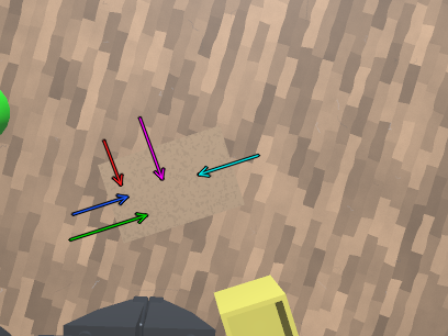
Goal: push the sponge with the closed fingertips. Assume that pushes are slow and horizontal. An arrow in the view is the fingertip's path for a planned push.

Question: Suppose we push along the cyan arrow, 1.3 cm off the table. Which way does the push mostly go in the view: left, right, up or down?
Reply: left

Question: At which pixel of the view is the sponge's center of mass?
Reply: (171, 183)

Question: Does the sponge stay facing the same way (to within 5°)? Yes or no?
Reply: Yes
